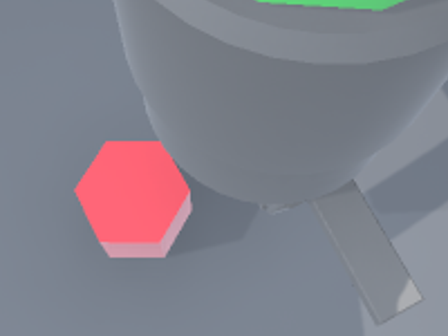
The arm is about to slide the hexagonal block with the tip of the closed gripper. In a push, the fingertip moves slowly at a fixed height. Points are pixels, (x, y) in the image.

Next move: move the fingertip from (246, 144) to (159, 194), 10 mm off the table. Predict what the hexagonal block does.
It slides along with almost no turn.
